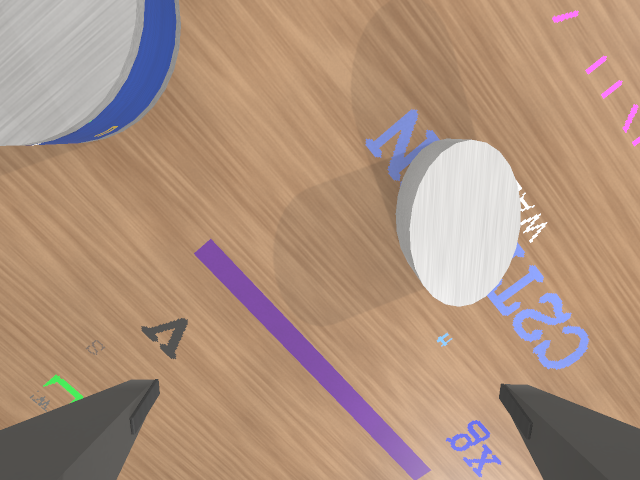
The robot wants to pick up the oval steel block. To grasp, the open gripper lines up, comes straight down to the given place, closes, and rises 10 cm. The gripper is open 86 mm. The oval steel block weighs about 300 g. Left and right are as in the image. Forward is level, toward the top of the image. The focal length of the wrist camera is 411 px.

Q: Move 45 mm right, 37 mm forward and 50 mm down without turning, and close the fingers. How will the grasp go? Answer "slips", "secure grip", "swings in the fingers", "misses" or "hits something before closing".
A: secure grip

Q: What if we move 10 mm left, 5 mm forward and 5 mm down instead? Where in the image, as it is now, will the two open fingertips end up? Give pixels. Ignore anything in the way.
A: (126, 356) and (454, 361)

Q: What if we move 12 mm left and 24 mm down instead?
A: (149, 340) and (428, 344)

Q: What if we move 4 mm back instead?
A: (161, 401) and (498, 405)

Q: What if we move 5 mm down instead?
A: (167, 374) and (491, 378)

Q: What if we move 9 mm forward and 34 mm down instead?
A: (196, 298) and (458, 302)
